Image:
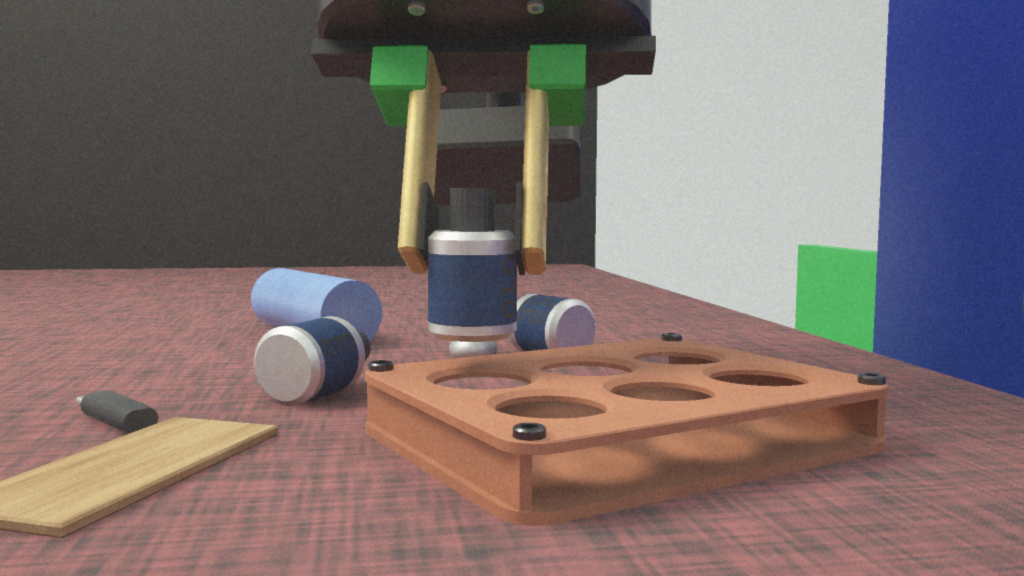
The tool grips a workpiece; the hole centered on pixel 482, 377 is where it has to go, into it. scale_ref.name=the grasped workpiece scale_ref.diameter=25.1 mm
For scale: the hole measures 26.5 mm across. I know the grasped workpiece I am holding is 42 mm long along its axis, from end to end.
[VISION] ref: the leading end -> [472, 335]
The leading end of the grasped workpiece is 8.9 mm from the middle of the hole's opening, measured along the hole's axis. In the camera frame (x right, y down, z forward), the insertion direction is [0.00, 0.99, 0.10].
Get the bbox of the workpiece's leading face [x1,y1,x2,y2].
[435, 330, 509, 342]

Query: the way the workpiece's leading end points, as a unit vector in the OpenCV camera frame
[0.00, 0.99, 0.10]

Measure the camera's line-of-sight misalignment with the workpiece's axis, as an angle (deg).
80.9

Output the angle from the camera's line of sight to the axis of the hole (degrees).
78.3

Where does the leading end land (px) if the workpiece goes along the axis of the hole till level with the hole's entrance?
[472, 366]

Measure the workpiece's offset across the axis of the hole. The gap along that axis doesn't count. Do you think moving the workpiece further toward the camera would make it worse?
No

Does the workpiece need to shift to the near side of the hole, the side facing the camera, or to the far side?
near

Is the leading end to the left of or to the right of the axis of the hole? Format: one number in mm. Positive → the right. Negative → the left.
-3

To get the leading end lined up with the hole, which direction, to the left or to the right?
Right

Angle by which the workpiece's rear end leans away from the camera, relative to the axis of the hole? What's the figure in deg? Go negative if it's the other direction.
-0.1
